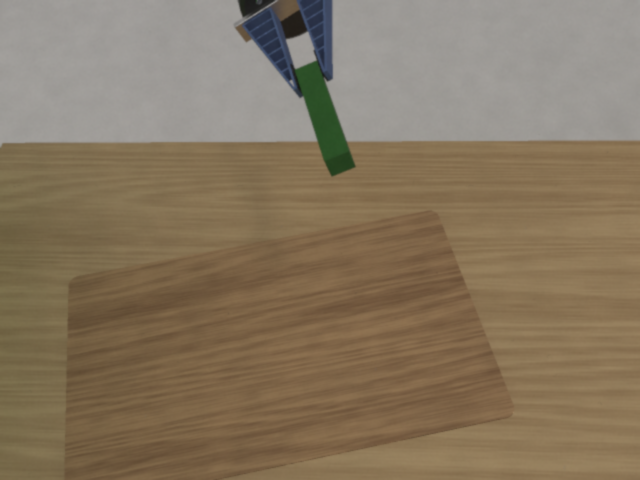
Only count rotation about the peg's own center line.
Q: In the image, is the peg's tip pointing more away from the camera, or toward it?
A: toward

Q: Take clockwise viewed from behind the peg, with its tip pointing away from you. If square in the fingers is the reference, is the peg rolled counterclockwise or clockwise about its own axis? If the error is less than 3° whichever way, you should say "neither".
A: counterclockwise

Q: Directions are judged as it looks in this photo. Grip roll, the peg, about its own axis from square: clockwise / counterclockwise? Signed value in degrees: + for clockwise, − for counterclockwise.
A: 9.6
